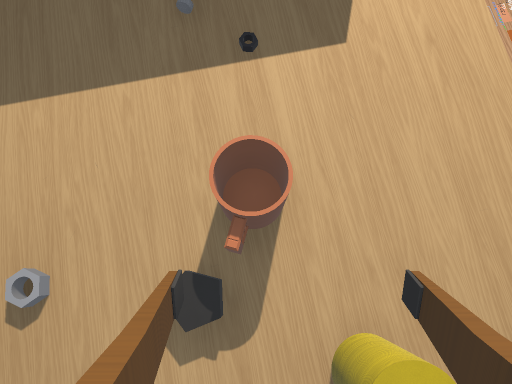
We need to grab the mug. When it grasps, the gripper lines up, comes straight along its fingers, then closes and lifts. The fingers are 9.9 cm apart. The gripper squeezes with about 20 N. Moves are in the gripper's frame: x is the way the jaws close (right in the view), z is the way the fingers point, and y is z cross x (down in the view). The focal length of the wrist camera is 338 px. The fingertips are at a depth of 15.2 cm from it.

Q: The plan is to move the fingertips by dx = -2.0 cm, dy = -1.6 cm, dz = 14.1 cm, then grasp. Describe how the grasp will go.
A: It's held firmly, and lifts cleanly.

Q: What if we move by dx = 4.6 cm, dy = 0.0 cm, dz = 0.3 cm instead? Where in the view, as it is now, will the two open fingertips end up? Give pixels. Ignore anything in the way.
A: (283, 279) and (499, 279)

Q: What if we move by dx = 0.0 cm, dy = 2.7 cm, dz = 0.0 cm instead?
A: (186, 335) and (396, 335)

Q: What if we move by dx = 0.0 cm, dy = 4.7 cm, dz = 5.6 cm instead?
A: (205, 301) and (358, 301)

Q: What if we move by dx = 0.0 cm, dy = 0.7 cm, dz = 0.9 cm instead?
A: (188, 286) and (393, 286)

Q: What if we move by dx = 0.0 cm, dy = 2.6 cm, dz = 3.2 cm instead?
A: (198, 293) and (373, 293)

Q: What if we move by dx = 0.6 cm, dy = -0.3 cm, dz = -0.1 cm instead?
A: (195, 278) and (417, 278)

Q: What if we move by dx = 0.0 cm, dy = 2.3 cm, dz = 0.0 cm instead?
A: (186, 327) and (397, 327)

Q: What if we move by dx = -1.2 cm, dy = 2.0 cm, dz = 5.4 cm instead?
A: (184, 264) and (344, 264)
